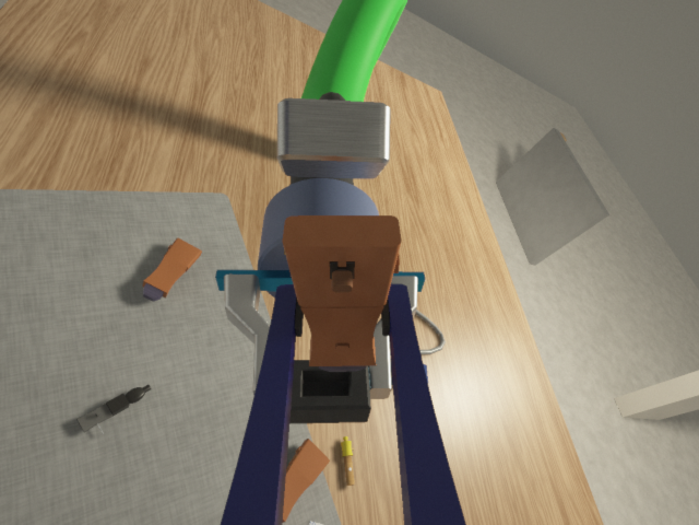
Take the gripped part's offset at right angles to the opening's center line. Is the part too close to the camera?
No.
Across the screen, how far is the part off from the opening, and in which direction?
6 mm to the right
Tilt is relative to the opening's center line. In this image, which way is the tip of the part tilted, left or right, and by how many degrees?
Right, 4 degrees
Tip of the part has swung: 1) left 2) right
2
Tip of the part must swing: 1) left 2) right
1
